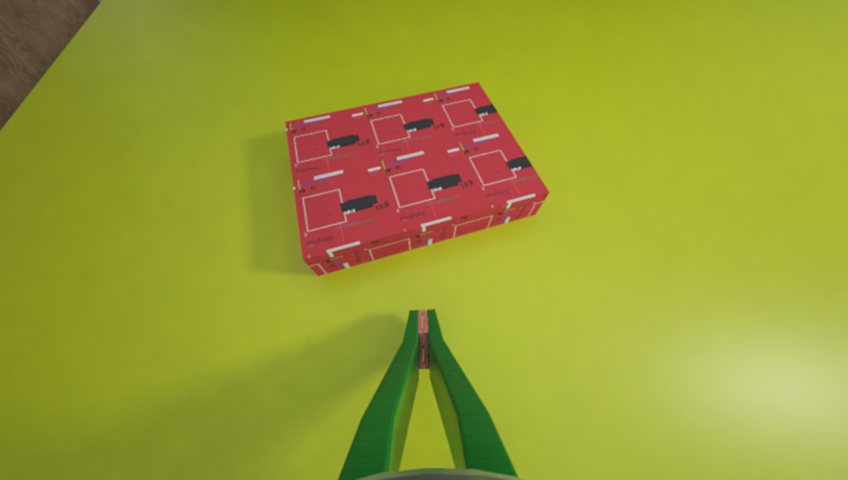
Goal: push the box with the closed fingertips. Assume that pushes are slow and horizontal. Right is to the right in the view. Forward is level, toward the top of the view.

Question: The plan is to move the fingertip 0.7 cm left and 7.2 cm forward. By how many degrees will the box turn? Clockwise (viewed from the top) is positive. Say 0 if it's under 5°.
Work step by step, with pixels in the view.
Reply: The push goes from (422, 326) to (412, 208).
In the view, it goes mostly up.
The center of mass is at (408, 167).
The push's line passes through the center of mass.
Pushing up, through the center of mass, slides it with almost no turn.
Answer: 0

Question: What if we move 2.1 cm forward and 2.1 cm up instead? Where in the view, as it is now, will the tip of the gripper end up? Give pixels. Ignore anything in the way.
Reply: (422, 271)

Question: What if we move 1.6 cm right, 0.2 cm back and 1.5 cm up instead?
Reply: (457, 325)

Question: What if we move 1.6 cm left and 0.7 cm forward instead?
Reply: (392, 312)
